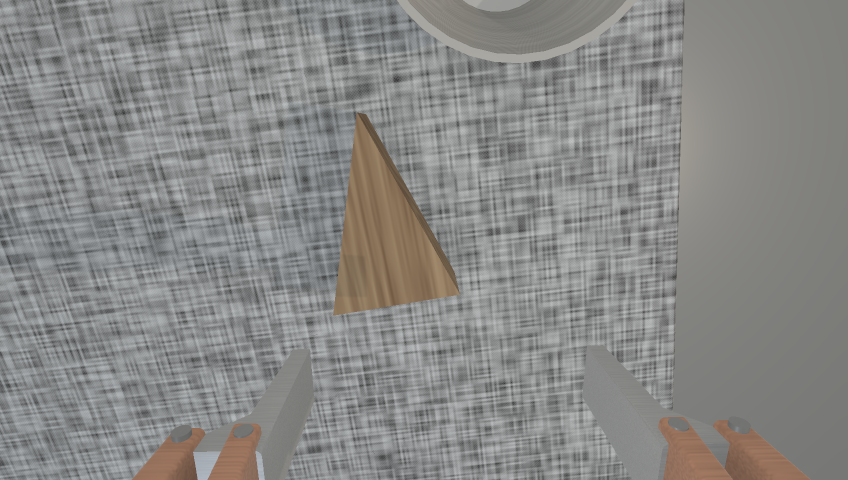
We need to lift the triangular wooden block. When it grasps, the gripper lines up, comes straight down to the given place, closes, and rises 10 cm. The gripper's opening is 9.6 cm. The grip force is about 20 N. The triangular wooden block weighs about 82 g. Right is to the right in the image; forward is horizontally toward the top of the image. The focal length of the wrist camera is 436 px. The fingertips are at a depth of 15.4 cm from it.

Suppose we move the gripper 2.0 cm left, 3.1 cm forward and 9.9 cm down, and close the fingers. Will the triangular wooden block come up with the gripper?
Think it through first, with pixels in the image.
Open fingertips: (313, 226) and (487, 224)
Their height above the table: 2.2 cm
Way in: clear.
The fingers overlap it by 1.7 cm from their tips.
Width at the pads: 4.9 cm
Once gripped, the pads press on it about 20° from head-on.
Weight: about 82 g
Center of mass: (386, 236), 0.7 cm horizontally from the middle of where it's gripped
The pads can hold that.
Answer: Yes.

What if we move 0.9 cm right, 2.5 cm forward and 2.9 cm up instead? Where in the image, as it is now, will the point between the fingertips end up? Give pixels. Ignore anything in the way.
(490, 351)

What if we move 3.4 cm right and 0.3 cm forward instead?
(546, 364)

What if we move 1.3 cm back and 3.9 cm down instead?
(442, 351)

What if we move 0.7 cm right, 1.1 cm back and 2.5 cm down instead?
(461, 363)
